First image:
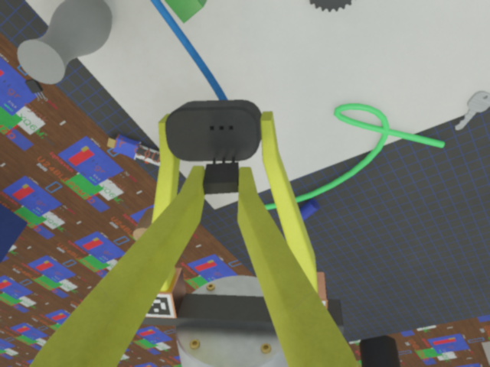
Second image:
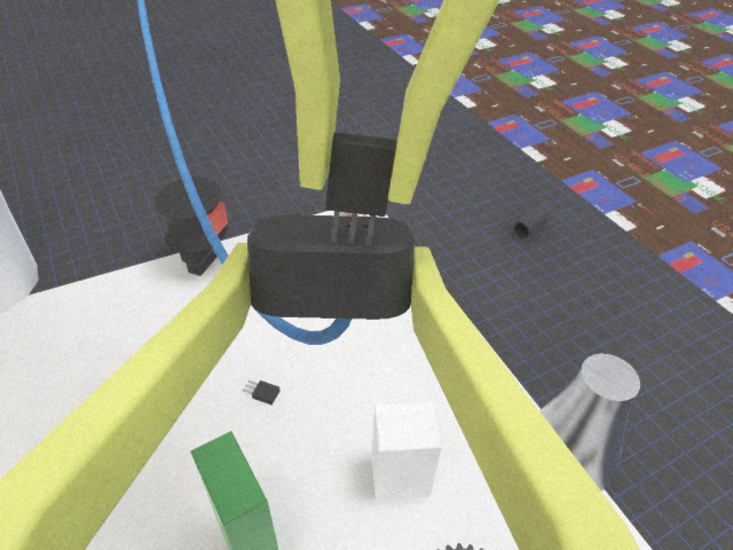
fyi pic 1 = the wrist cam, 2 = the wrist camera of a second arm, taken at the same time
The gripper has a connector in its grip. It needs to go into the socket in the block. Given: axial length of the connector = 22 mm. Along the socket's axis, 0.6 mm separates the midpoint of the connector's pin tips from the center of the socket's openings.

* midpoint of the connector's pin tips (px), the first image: [224, 158]
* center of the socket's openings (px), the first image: [221, 128]
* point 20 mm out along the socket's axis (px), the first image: [210, 142]
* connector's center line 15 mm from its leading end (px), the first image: [221, 178]
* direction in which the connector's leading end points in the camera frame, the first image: [0.01, -0.51, 0.86]
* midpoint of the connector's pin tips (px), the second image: [351, 242]
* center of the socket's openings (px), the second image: [350, 225]
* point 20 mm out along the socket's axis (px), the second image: [352, 133]
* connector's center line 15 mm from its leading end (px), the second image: [360, 173]
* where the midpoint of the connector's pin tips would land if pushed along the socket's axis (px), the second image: [350, 245]
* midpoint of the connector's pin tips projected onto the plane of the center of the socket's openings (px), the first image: [224, 157]
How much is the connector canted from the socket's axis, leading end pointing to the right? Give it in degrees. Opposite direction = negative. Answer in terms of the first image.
-7
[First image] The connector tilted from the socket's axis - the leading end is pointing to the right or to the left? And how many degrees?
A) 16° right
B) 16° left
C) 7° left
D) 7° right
C
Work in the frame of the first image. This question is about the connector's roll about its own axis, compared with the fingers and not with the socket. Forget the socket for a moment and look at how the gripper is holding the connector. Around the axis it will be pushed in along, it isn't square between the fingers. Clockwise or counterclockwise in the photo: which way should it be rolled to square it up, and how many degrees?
clockwise, 6 degrees
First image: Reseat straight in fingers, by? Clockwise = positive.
+6°
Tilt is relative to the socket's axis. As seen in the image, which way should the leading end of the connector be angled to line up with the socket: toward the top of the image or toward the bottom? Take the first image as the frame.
bottom
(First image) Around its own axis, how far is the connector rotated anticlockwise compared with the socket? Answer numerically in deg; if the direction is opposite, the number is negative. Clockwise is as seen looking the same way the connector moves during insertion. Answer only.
+1
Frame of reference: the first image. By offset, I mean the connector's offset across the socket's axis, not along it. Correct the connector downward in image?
No
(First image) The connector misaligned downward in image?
Yes
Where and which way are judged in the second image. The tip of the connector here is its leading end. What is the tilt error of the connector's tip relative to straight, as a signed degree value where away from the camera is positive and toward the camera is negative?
+9°
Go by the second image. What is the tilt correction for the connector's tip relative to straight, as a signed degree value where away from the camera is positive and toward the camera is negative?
-9°
